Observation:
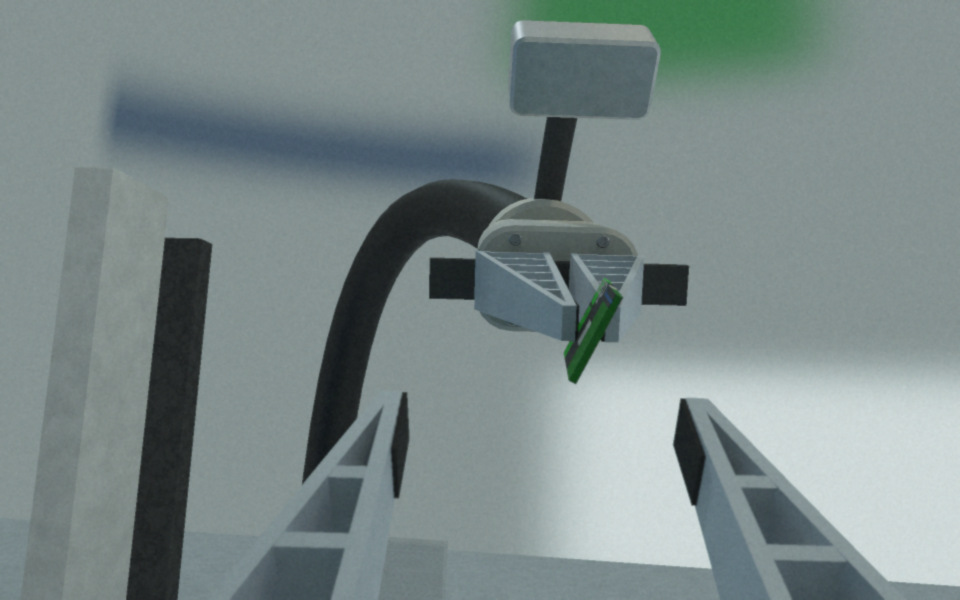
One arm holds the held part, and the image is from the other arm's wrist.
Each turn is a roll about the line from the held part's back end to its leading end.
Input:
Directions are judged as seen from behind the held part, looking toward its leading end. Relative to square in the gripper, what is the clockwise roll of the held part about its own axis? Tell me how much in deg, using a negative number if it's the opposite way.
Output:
-25.0
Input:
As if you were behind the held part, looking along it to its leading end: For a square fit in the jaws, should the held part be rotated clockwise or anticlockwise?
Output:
clockwise
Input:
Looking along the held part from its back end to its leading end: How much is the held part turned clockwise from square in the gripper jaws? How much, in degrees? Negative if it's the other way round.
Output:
-25.0
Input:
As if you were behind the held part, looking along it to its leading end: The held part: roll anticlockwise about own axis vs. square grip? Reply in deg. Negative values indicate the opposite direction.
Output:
25.0
